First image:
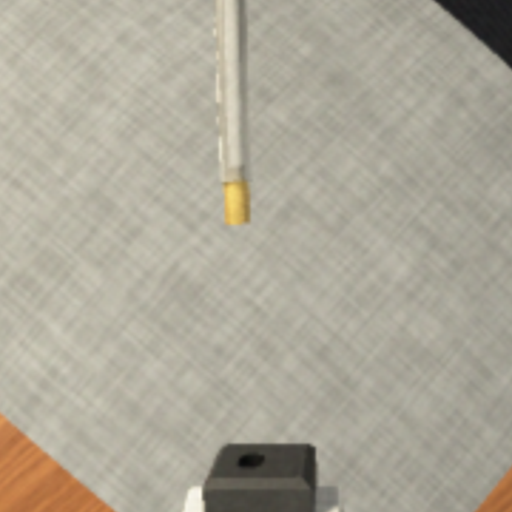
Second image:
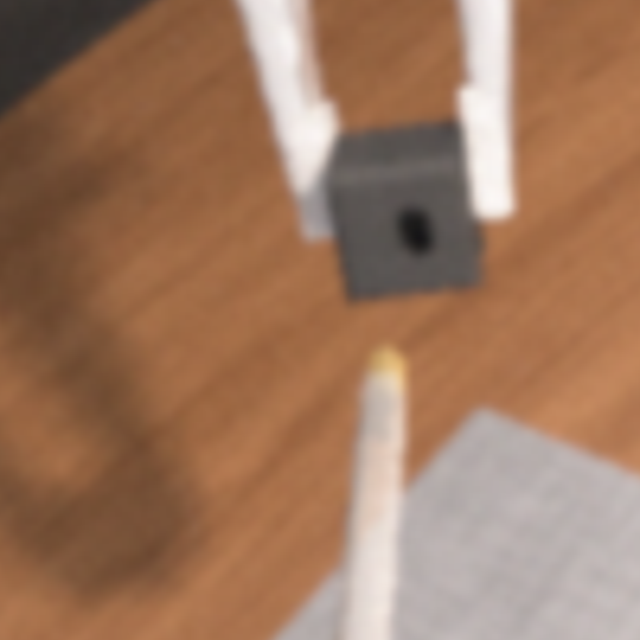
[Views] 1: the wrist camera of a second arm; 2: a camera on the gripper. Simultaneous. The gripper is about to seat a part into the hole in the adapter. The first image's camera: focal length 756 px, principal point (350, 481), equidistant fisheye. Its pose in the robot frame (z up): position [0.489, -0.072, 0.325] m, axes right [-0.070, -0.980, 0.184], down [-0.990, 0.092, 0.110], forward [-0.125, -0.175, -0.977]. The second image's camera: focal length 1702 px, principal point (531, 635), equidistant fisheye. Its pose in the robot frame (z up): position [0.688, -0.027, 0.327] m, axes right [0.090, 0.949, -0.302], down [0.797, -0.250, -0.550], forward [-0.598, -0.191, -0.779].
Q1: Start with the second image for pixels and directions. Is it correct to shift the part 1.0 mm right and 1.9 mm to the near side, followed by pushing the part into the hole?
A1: Not yet. That move goes the wrong way. Swing the part's tail end 2° to the near side, pivoting on its leading end. Roll it 5° counterclockwise, as seen from its tail end. Shift the part 1.0 mm right and 1.9 mm to the far side. Then push it straight in.

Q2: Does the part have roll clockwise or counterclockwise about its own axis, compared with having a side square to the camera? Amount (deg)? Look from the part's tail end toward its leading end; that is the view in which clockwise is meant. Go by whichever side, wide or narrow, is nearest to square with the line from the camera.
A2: Can't tell exactly from this view: probably between 1° clockwise and 35° counterclockwise. A closer look or another angle would help.
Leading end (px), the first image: (238, 223)
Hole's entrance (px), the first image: (251, 460)
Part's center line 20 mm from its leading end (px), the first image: (234, 125)
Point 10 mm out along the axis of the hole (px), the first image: (248, 417)
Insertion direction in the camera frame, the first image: [0.01, 0.92, 0.40]
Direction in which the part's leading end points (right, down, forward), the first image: [0.03, 0.93, 0.36]
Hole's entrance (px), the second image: (415, 232)
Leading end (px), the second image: (387, 372)
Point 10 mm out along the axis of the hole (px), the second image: (411, 258)
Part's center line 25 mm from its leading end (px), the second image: (376, 477)
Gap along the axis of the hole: 51.6 mm
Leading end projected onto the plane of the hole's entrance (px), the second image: (411, 221)
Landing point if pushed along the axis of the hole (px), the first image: (251, 464)
